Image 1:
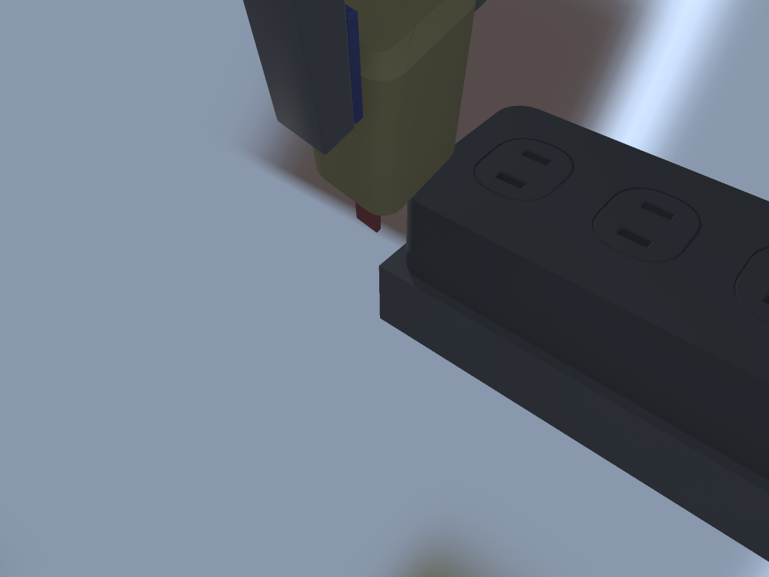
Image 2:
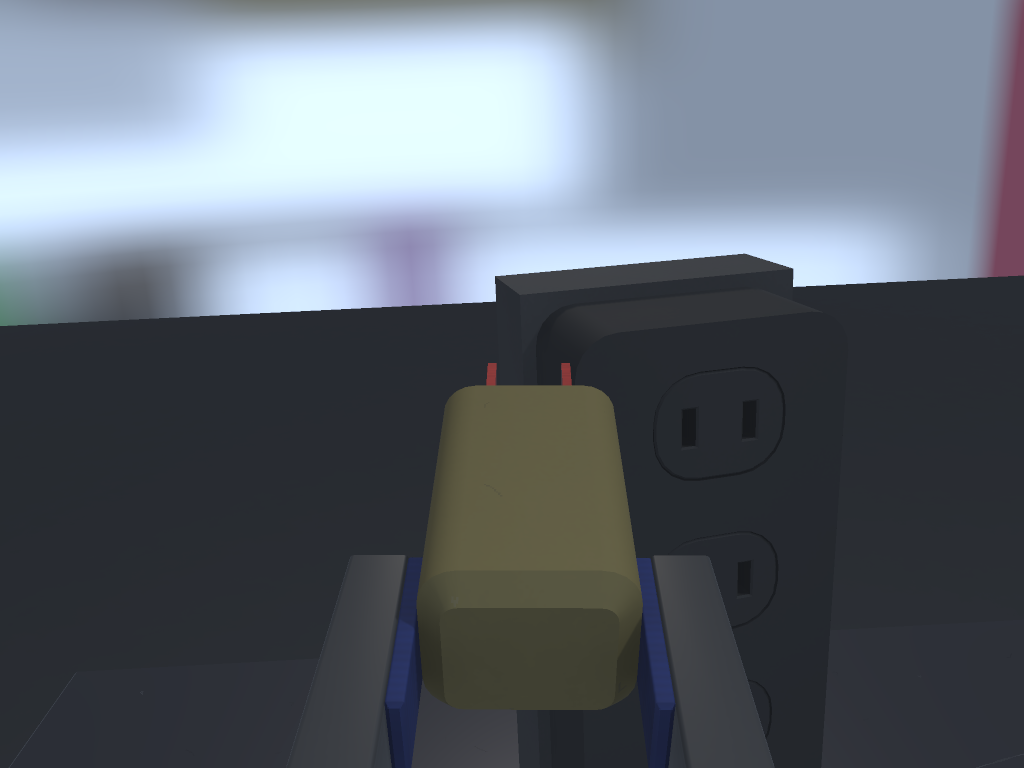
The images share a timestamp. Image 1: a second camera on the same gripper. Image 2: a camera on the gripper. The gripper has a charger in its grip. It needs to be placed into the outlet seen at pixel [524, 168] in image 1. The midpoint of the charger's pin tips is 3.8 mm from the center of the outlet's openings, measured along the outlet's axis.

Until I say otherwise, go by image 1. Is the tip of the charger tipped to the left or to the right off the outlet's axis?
Left
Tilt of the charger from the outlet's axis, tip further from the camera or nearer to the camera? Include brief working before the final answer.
If it were straight, the charger would be seen about 50° from end-on
It's seen about 30° from end-on
Its rear end leans 50 - 30 = 20° nearer to the camera, so its tip points further from the camera
Final answer: Further
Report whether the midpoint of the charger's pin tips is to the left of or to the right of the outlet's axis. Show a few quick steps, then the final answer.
Tip at (385, 206), outlet at (524, 168)
Gap along the axis ≈ 3.8 mm
Pushed straight in, it lands at (386, 218)
Its miss has a component of 133.1 px to the left
Scale that way ≈ 3.95 px/mm
Offset = 133.1 / 3.95 = 33.7 mm
Final answer: Left
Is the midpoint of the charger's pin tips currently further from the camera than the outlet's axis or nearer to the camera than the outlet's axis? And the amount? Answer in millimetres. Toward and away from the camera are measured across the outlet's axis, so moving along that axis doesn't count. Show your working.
Image 1: tip at (385, 206), outlet at (524, 168)
Image 2: tip at (528, 377), outlet at (720, 424)
Let g be the gap along the axis, d the offset away from image 1's camera, and s the offset to the right in image 1
s ≈ -33.7 mm
In image 1 it looks -13.3 mm out along the axis: 0.81 g + 0.58 d + 0.06 s = -13.3
In image 2 it looks 12.5 mm across the axis (down is positive): -0.95 d + 0.32 s = 12.5
Solving: g = 3.6 mm, d = -24.5 mm
Final answer: 24.5 mm nearer
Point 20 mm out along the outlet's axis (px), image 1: (535, 101)
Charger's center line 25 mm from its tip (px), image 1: (385, 145)
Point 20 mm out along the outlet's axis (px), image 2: (772, 461)
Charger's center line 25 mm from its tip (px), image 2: (529, 459)
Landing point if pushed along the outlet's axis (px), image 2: (523, 371)
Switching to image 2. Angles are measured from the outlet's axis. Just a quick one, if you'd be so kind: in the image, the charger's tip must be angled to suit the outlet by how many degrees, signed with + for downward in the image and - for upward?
+14°
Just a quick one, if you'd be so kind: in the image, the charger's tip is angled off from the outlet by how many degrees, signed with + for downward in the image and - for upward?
-14°
